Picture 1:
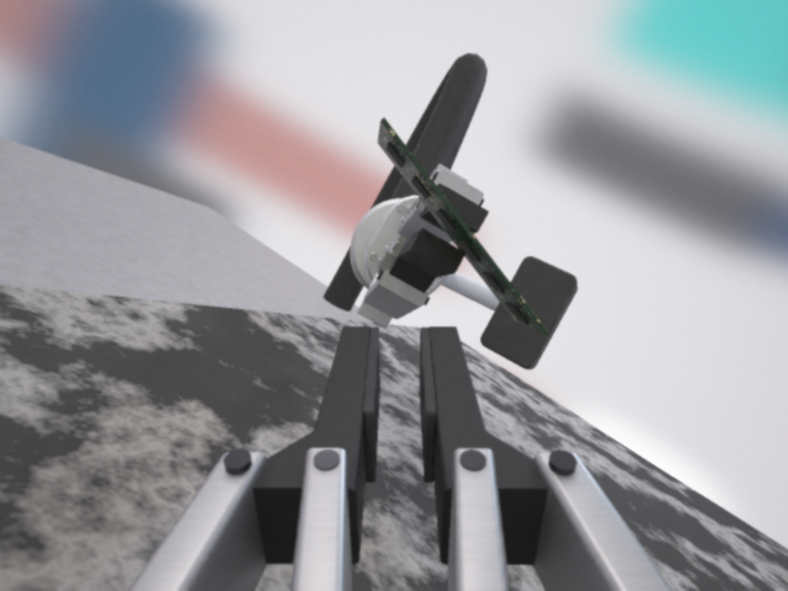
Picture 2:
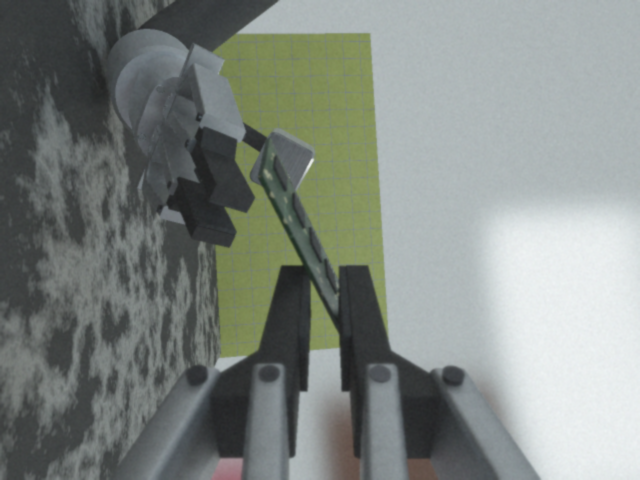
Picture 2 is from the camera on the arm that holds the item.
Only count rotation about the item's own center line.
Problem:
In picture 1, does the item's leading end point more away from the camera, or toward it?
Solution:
Toward
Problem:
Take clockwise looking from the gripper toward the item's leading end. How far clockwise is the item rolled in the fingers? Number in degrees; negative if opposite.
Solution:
-22
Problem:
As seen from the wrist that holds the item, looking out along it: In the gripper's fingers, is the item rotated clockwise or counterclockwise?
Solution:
Counterclockwise
